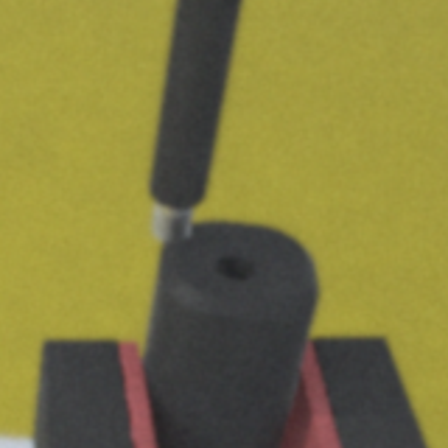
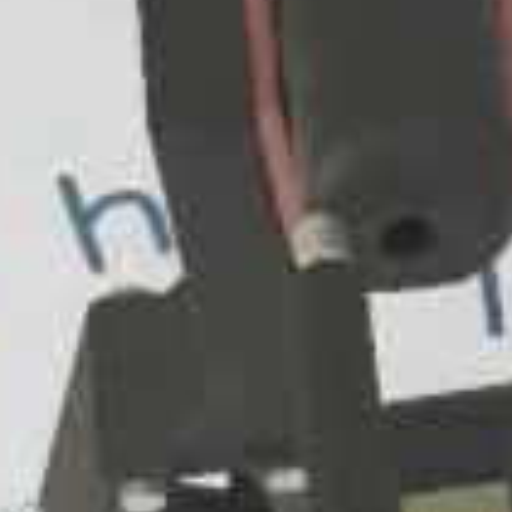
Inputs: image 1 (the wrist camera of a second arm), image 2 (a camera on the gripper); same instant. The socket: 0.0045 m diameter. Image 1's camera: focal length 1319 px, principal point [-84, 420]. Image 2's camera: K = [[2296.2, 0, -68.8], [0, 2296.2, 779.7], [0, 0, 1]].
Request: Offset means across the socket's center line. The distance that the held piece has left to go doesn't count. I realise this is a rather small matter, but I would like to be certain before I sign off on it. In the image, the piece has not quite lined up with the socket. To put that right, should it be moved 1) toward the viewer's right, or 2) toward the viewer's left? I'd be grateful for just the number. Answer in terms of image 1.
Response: 1
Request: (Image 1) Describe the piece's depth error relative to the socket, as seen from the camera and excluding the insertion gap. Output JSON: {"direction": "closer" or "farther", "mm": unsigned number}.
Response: {"direction": "farther", "mm": 3}
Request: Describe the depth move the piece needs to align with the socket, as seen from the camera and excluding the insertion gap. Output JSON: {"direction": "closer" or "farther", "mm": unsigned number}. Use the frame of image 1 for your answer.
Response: {"direction": "closer", "mm": 3}
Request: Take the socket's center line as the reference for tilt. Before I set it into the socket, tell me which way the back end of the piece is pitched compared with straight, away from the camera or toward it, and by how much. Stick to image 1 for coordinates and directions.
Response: Toward the camera by 6°
